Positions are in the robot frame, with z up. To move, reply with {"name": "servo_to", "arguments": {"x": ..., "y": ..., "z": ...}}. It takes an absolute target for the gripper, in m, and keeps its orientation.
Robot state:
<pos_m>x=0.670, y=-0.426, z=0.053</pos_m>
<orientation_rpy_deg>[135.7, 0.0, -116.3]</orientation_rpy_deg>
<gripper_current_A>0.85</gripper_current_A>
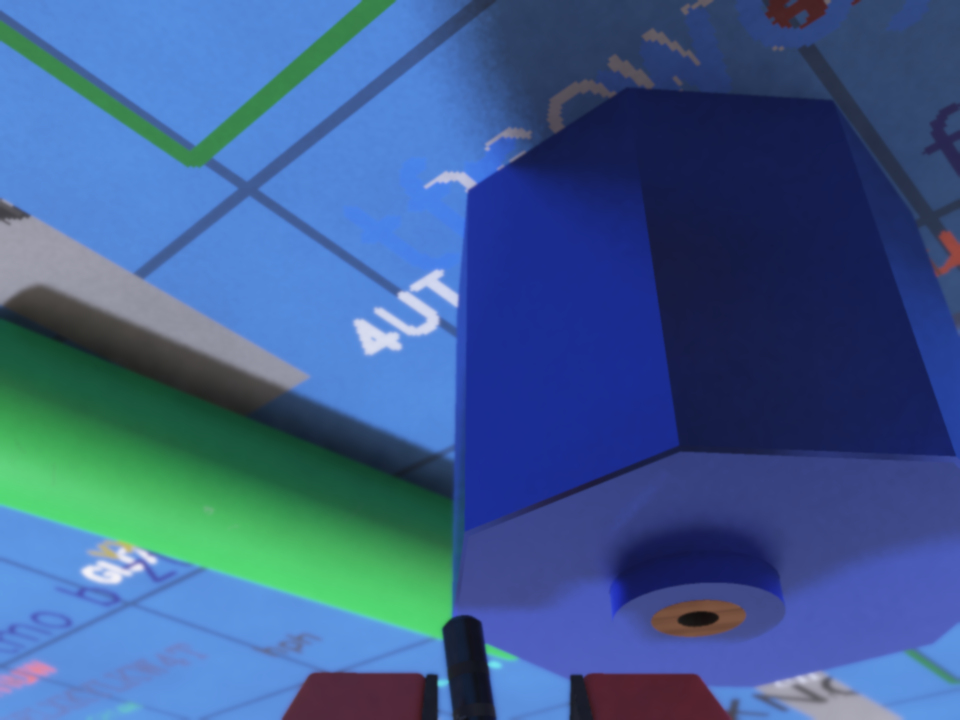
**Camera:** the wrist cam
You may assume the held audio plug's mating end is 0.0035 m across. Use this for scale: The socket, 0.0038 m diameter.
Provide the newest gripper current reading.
0.85 A
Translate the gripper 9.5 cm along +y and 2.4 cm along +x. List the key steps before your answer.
Now at x=0.670, y=-0.426, z=0.053
Move by x=0.024, y=0.095, z=0.000
x: 0.670 + 0.024 = 0.694
y: -0.426 + 0.095 = -0.331
z: 0.053 + 0.000 = 0.053
Final answer: {"name": "servo_to", "arguments": {"x": 0.694, "y": -0.331, "z": 0.053}}
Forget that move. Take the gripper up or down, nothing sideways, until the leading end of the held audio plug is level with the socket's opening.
{"name": "servo_to", "arguments": {"x": 0.670, "y": -0.426, "z": 0.051}}
